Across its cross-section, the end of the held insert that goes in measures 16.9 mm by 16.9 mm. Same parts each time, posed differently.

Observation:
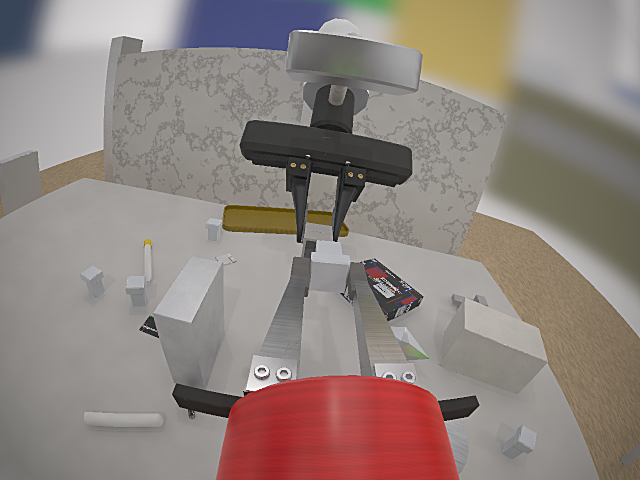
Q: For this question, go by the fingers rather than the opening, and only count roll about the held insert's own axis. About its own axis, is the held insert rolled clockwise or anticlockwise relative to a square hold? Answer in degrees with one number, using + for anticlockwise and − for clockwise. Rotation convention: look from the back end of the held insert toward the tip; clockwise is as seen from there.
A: 0

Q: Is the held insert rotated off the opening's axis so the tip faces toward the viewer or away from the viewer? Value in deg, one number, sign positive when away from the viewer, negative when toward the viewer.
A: 0

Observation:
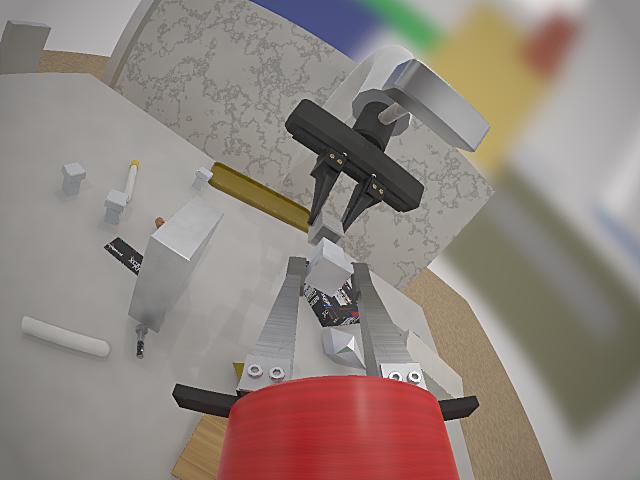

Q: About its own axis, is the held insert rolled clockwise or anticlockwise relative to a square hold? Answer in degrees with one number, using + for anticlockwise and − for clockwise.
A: -28

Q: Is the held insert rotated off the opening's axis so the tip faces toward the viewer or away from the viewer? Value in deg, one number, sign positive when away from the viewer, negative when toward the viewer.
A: 0

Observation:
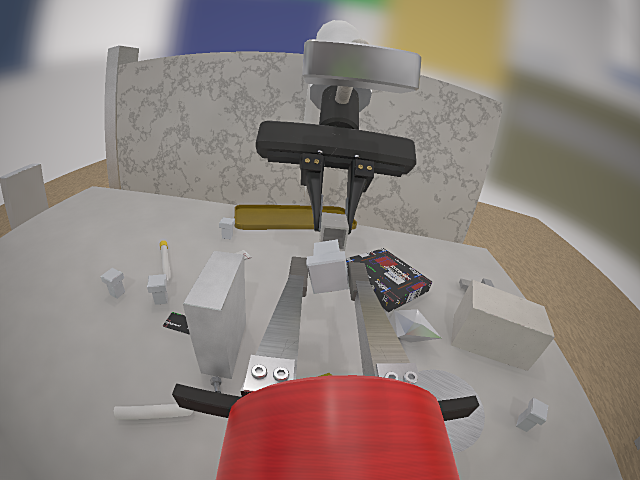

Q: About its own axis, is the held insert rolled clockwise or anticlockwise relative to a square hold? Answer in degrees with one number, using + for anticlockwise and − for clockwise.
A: 16

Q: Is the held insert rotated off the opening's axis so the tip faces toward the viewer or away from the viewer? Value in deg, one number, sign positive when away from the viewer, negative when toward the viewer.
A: 0

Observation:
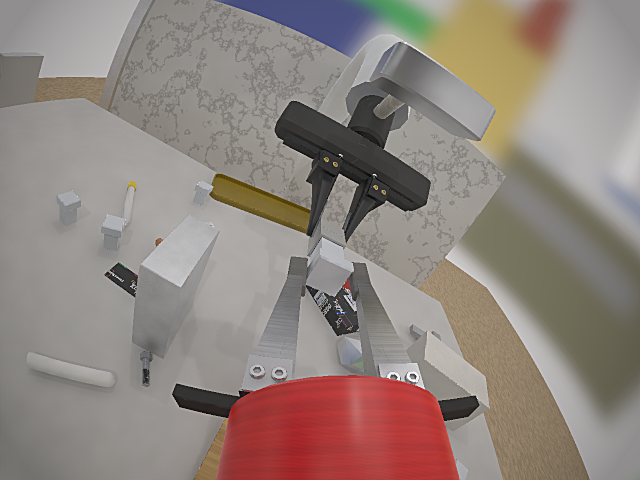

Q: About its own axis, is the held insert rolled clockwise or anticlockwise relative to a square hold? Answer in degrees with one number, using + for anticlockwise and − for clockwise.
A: -22

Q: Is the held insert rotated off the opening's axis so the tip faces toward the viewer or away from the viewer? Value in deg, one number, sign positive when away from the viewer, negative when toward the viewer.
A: 0

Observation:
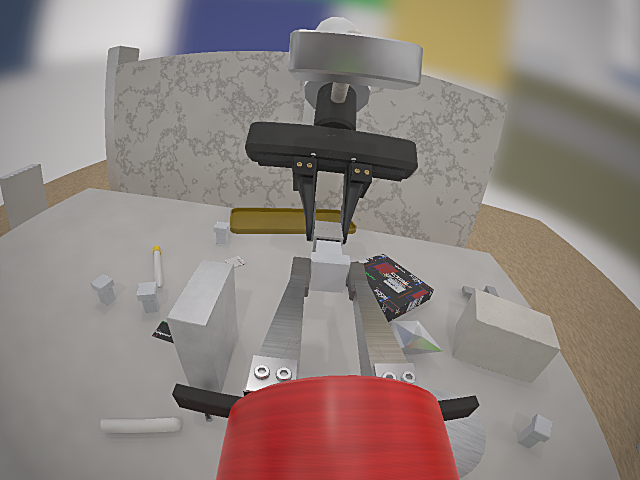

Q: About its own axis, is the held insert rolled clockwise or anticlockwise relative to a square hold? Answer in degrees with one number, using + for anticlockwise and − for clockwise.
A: 0

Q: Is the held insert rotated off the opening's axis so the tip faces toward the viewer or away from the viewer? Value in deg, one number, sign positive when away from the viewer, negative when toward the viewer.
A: 0

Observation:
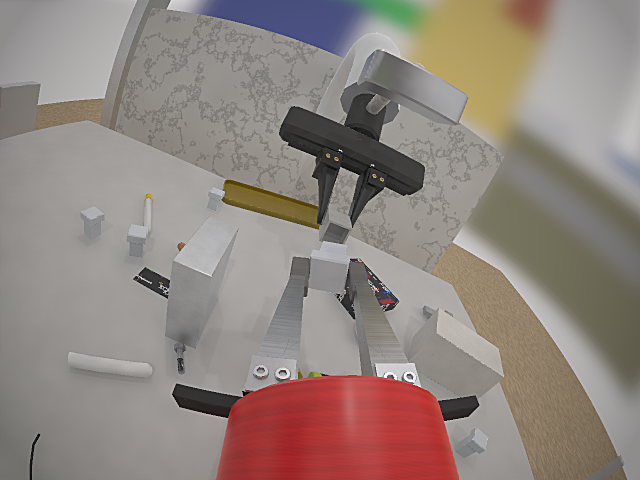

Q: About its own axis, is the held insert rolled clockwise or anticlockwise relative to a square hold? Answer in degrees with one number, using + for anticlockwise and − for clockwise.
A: 0

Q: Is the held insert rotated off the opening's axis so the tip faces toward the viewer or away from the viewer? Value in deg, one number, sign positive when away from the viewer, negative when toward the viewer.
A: 6

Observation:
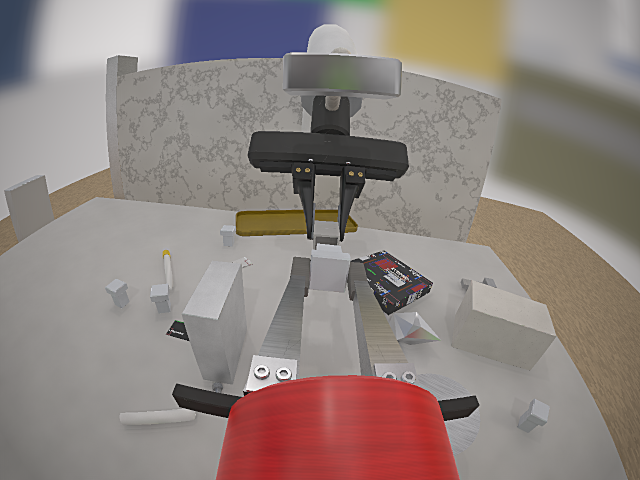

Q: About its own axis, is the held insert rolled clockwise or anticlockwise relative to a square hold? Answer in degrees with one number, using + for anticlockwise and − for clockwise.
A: 0

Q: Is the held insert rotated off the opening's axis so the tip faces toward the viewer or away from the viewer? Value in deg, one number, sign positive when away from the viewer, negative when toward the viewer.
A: 10

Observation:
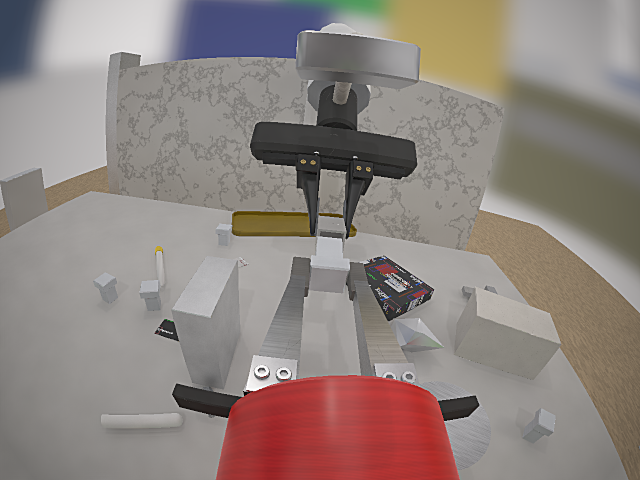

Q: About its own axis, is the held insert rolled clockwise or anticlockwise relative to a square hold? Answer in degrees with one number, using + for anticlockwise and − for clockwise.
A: 0

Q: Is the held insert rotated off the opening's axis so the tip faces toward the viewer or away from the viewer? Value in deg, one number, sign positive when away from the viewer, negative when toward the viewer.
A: -14
